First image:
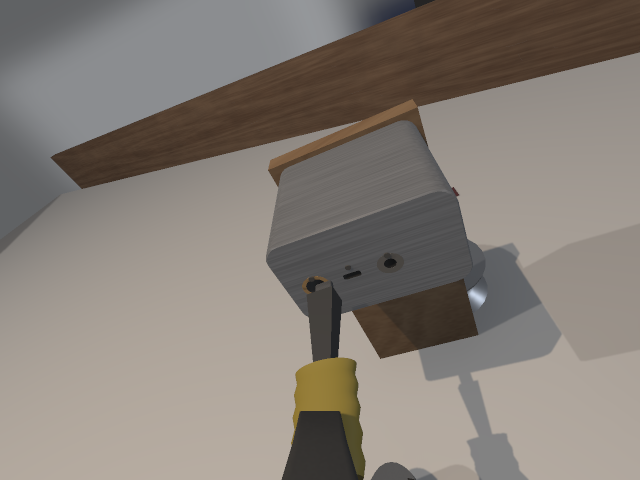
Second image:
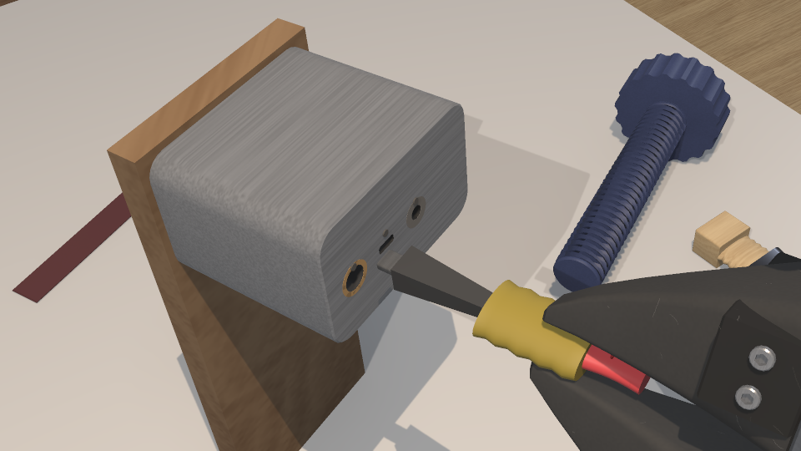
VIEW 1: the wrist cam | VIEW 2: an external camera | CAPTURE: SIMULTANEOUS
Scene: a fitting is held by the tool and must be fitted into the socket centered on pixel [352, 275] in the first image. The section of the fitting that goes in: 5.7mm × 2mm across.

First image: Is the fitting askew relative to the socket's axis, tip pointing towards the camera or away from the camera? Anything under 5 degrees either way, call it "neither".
neither
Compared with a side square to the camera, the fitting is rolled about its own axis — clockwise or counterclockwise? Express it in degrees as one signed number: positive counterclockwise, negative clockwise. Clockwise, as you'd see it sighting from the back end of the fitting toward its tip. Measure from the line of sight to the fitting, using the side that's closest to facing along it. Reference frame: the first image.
25
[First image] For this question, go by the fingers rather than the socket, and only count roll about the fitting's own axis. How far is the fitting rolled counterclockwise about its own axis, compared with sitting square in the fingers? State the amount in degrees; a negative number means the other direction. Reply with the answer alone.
26
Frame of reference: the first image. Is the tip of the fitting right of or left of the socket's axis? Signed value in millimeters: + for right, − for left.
-9
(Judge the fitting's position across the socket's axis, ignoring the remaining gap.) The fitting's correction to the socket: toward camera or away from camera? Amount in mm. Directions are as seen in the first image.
Away from camera, 2 mm.
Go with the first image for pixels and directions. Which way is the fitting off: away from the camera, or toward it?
toward
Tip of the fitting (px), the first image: (324, 284)
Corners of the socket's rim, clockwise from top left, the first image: (342, 275), (359, 270), (362, 274), (345, 280)
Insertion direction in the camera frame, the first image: [0.00, -0.62, 0.78]
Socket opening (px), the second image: (386, 244)
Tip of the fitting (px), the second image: (383, 258)
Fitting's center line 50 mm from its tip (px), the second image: (572, 344)
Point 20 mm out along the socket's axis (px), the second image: (454, 274)
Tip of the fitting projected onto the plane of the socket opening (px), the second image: (365, 250)
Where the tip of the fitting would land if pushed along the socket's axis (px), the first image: (324, 272)
